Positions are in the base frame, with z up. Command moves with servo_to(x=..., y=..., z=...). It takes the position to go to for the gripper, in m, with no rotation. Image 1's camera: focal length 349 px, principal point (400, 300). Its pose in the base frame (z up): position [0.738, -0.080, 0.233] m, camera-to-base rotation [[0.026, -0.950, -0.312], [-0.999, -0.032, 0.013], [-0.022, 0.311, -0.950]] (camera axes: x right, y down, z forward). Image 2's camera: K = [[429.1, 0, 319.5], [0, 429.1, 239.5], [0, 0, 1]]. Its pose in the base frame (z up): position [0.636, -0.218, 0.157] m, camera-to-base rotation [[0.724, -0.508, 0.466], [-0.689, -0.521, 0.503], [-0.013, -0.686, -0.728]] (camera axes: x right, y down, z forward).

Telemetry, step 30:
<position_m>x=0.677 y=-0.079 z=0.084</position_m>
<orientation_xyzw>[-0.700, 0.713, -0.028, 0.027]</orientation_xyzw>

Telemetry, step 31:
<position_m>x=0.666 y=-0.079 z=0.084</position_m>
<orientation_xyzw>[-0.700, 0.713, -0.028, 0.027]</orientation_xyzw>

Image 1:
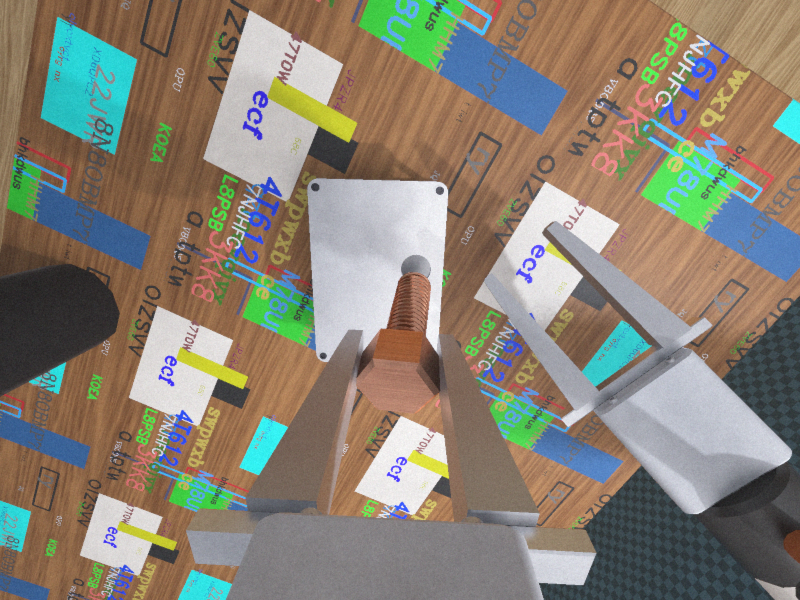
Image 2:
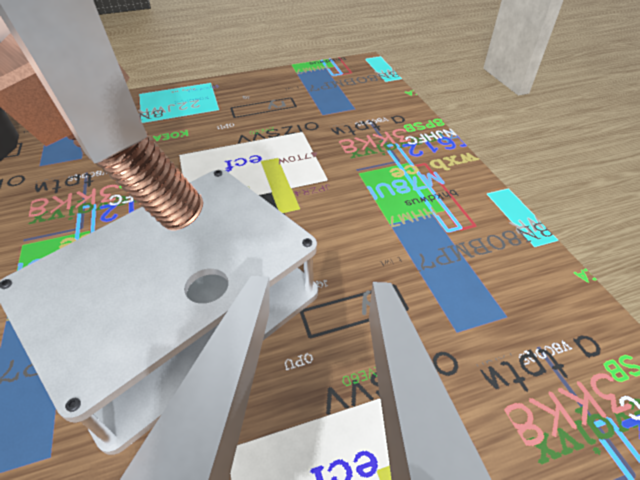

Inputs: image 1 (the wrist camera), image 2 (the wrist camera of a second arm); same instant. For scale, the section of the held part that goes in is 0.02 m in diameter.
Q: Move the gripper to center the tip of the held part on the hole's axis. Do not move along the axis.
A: servo_to(x=0.665, y=-0.081, z=0.084)
